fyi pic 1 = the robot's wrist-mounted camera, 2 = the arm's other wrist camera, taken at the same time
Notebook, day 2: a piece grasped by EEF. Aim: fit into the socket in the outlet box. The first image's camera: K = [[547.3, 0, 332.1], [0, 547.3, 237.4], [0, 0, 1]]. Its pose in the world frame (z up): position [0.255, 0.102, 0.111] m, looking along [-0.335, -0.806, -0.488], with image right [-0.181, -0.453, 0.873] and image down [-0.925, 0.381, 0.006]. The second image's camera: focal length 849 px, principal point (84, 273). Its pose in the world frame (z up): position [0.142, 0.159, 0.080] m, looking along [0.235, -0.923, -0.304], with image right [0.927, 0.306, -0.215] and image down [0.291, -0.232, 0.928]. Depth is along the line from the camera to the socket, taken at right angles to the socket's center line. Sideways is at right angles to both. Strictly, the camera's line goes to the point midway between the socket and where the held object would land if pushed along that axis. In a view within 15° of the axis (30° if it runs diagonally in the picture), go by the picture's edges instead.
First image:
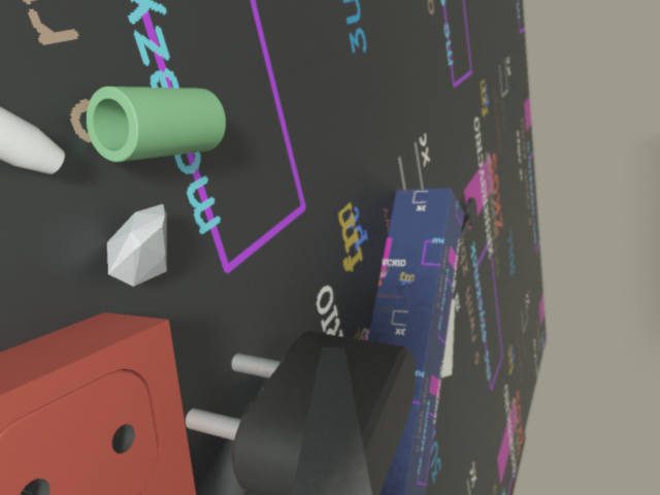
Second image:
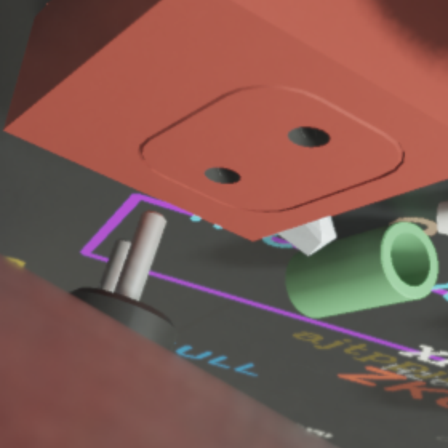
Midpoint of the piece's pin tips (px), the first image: (214, 388)
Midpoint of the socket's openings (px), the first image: (82, 465)
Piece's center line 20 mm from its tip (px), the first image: (289, 405)
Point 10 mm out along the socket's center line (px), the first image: (119, 476)
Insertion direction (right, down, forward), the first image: [-0.87, -0.01, 0.49]
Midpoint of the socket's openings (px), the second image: (262, 157)
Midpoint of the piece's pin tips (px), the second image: (139, 229)
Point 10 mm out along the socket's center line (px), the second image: (252, 220)
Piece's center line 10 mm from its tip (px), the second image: (121, 281)
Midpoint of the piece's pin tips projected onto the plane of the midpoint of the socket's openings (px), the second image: (143, 212)
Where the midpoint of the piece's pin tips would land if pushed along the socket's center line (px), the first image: (203, 386)
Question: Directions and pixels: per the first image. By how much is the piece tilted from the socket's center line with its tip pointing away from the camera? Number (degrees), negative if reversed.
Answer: -7
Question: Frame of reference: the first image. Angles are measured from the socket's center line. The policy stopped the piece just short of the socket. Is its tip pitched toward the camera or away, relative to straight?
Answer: Its tip is pitched toward the camera.
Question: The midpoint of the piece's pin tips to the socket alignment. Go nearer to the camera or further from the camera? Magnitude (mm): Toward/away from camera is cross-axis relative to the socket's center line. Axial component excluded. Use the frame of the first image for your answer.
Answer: 26 mm nearer
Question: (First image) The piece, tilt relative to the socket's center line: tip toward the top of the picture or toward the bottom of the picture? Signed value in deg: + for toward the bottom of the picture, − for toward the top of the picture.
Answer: -1
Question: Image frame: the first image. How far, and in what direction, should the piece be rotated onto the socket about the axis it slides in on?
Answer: 16 degrees clockwise
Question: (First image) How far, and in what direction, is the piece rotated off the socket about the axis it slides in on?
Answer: 16 degrees counterclockwise
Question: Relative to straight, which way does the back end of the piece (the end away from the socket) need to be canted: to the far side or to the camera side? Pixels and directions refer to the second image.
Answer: Camera side
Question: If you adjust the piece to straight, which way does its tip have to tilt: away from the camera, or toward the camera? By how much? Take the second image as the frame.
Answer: Away from the camera, 2 degrees
